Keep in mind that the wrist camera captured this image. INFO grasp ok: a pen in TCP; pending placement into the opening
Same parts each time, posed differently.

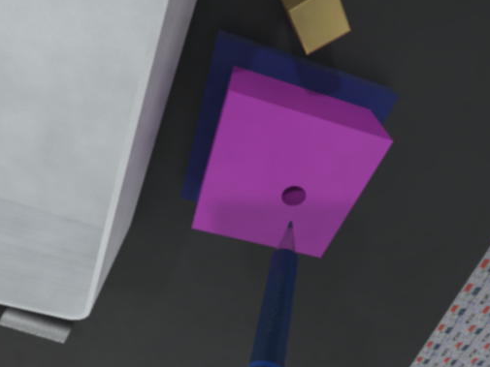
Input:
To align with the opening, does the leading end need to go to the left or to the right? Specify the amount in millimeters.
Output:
right, 2.9 mm
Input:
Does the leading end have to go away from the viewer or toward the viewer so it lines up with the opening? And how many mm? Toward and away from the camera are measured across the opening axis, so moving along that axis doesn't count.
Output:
toward, 5.8 mm
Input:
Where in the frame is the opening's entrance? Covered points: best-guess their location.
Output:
(293,196)
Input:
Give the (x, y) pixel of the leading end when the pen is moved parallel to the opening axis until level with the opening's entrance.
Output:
(289,206)

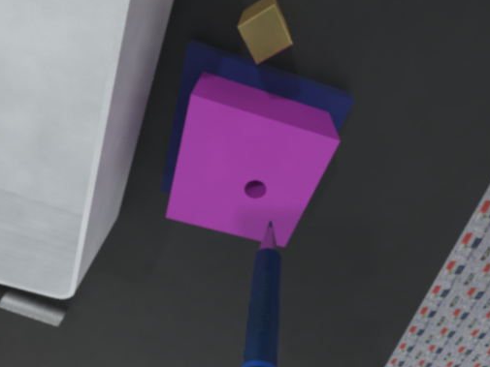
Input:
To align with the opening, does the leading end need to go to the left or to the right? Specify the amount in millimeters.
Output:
left, 7.4 mm
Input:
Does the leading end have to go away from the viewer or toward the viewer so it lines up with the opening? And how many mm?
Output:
toward, 0.2 mm
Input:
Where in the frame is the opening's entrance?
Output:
(255,189)
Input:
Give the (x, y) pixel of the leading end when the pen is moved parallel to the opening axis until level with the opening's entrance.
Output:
(270,190)

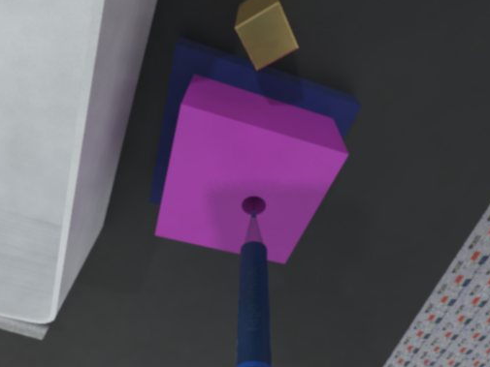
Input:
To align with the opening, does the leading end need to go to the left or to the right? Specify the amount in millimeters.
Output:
right, 0.1 mm
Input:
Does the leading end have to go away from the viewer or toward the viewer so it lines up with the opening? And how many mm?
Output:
away, 3.1 mm
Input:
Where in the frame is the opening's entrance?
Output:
(253,205)
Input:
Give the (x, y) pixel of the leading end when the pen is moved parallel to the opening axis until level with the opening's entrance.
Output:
(253,200)

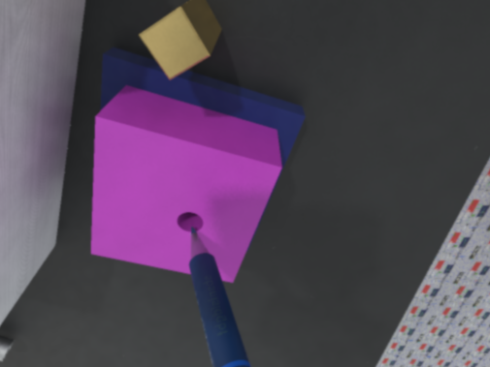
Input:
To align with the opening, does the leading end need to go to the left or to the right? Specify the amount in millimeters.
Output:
left, 1.4 mm
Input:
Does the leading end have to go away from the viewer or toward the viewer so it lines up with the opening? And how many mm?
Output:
toward, 2.5 mm
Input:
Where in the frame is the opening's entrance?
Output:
(190,222)
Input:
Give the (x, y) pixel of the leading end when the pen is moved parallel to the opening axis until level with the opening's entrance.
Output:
(192,227)

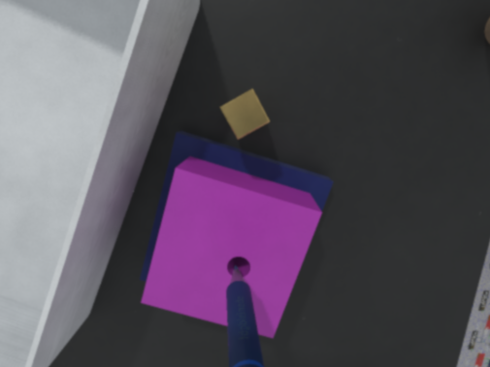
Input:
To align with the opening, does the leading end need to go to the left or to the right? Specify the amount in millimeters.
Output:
right, 1.5 mm
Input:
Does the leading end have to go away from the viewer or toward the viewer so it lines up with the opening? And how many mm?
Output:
away, 0.3 mm
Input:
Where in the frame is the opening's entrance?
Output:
(238,267)
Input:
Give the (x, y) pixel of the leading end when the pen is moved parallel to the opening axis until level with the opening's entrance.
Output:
(235,266)

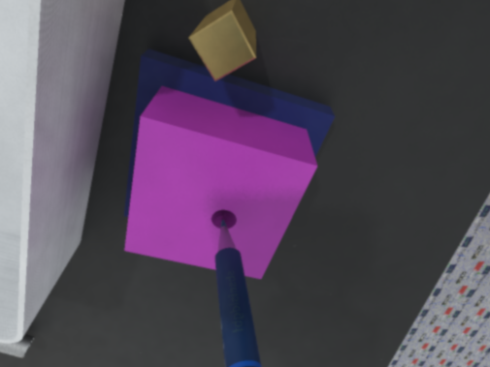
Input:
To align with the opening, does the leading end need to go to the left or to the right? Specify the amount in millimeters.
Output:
right, 0.4 mm
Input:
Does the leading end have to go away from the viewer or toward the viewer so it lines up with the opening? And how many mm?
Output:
away, 0.1 mm
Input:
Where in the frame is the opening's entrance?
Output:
(223,219)
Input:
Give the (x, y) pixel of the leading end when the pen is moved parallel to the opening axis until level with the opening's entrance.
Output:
(223,219)

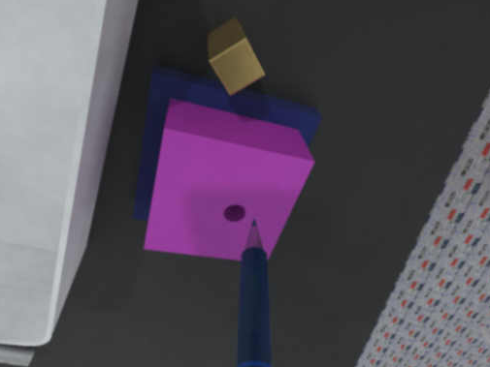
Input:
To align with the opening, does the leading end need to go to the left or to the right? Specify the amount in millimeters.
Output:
left, 8.7 mm
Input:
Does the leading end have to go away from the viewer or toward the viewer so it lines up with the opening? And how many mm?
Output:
away, 9.9 mm
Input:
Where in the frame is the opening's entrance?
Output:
(234,213)
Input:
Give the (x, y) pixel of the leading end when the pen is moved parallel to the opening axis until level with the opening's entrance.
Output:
(249,195)

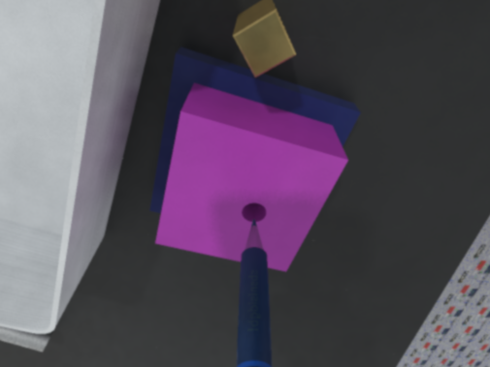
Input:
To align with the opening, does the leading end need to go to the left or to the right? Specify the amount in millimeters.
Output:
0.0 mm
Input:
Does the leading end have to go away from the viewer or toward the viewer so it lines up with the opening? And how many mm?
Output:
0.0 mm
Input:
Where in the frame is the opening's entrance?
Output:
(254,212)
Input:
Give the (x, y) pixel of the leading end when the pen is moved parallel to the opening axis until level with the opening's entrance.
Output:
(254,212)
